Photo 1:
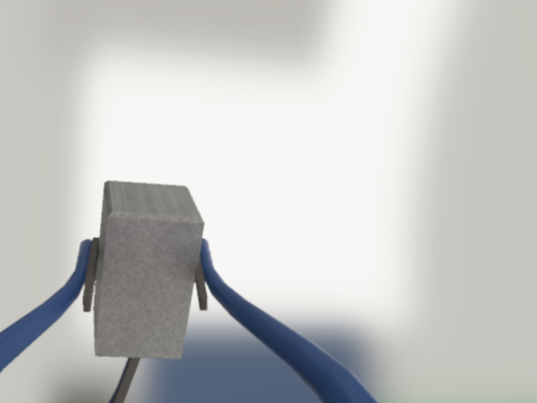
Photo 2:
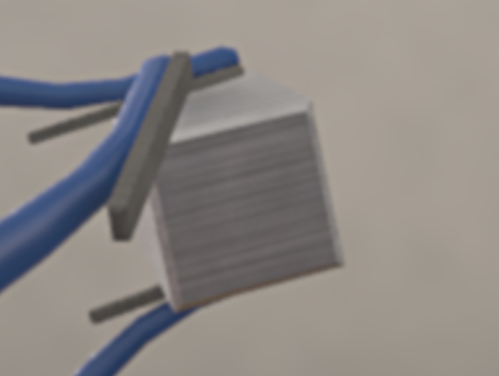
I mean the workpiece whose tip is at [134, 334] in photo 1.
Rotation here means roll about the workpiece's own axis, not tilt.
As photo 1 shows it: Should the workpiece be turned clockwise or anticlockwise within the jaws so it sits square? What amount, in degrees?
5 deg clockwise
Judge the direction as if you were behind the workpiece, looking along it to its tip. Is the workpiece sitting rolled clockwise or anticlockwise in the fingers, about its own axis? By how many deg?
5 deg anticlockwise
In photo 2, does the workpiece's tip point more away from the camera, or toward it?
toward
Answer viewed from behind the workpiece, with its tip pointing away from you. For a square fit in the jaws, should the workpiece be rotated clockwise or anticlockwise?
clockwise
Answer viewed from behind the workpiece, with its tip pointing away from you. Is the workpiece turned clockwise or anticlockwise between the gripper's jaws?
anticlockwise
